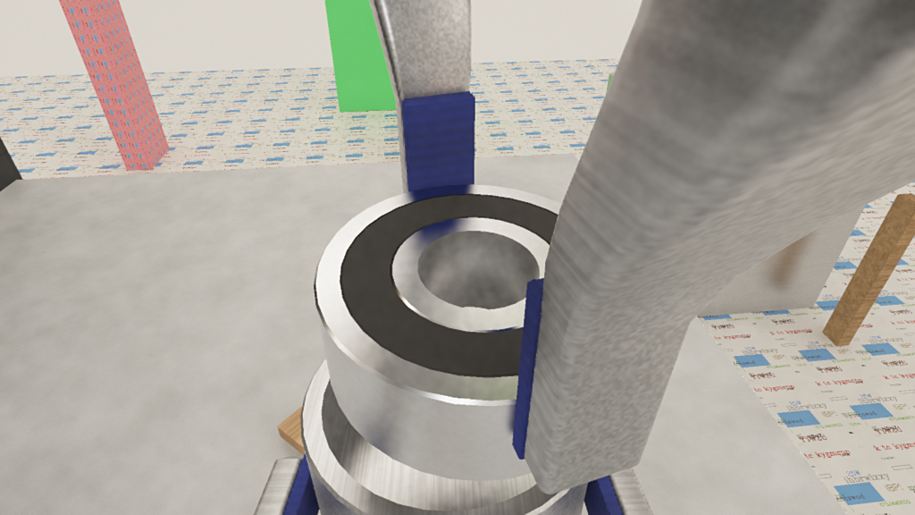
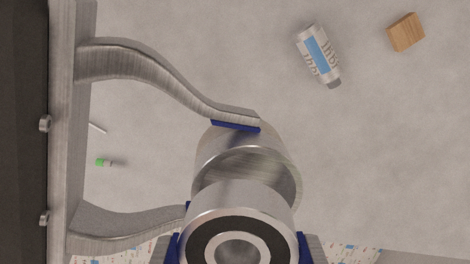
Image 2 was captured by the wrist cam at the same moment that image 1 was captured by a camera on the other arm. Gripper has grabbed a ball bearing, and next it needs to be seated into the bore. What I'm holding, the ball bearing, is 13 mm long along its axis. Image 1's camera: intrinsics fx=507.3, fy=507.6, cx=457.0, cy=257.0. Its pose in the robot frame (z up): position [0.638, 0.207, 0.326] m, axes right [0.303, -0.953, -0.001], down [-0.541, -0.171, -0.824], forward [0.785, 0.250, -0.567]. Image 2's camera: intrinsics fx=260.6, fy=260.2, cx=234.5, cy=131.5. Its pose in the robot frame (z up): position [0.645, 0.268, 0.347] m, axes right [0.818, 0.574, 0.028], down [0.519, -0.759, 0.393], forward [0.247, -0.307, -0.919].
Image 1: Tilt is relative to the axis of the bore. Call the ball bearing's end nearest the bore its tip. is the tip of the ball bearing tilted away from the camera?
yes

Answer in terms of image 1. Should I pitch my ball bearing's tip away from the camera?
No.

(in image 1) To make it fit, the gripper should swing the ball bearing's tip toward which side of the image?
Right

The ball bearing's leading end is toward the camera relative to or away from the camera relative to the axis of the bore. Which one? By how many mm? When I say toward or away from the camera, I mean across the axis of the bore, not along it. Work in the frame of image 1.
toward, 3.5 mm

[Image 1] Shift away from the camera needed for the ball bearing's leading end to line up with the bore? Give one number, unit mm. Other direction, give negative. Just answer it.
3.5
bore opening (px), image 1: (450, 391)
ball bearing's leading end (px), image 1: (472, 344)
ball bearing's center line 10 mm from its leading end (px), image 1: (477, 286)
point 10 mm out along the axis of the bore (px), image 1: (449, 338)
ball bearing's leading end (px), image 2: (239, 224)
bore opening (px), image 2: (247, 196)
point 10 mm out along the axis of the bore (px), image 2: (251, 214)
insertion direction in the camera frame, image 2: [-0.07, -0.40, 0.91]
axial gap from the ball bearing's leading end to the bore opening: 12.0 mm
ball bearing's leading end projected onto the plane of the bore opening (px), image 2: (236, 200)
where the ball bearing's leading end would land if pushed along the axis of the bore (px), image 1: (471, 410)
